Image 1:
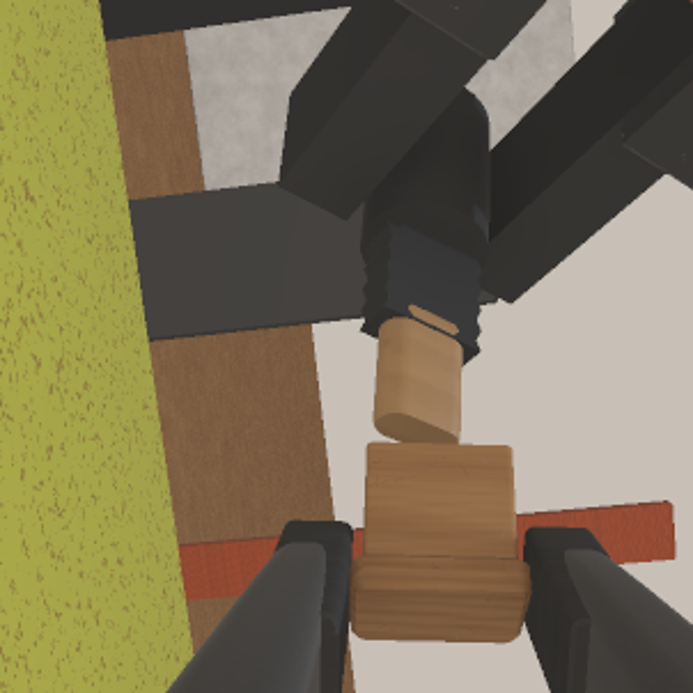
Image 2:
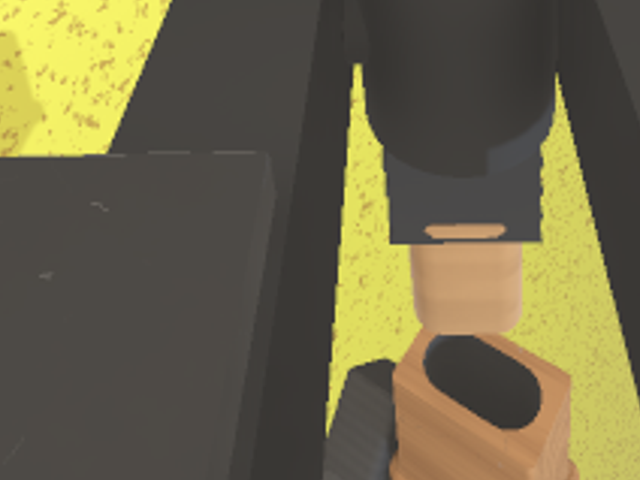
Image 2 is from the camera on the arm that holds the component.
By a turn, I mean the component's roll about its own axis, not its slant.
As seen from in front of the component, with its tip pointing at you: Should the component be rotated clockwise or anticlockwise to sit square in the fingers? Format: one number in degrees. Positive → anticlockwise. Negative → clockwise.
0
